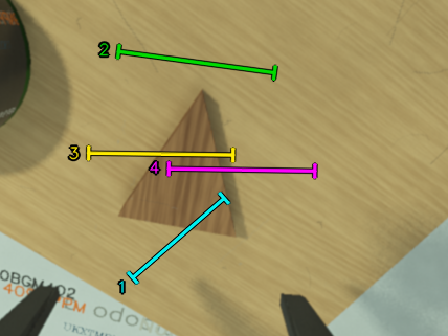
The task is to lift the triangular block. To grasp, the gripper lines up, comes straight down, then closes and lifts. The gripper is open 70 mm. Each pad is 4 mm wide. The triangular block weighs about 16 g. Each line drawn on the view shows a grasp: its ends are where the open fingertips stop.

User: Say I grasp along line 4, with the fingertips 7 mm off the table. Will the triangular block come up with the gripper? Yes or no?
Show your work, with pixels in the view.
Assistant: Open fingertips: (168, 168) and (314, 171)
Way in: a finger hits the triangular block at (167, 176).
Answer: No
